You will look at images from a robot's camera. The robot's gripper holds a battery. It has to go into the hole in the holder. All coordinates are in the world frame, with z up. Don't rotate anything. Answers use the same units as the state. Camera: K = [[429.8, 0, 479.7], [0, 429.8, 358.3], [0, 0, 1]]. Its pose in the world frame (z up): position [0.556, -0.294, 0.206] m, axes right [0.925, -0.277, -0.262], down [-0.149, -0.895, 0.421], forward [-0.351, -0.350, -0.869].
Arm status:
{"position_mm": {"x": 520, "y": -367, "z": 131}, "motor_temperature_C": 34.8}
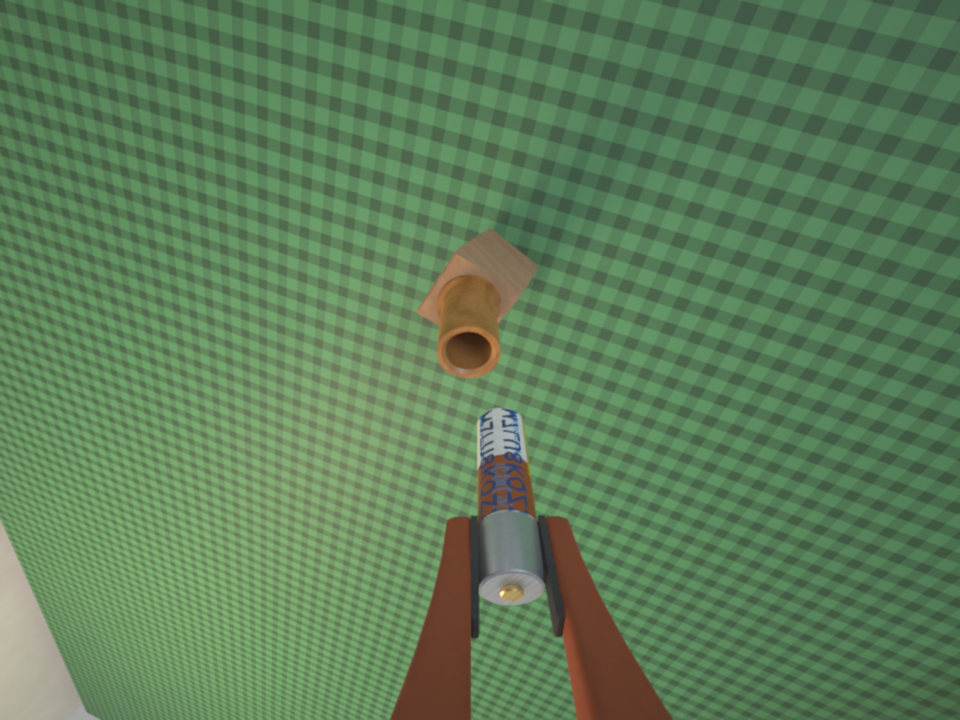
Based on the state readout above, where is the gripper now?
{"x": 520, "y": -367, "z": 131}
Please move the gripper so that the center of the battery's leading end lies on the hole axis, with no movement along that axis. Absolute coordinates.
{"x": 515, "y": -355, "z": 136}
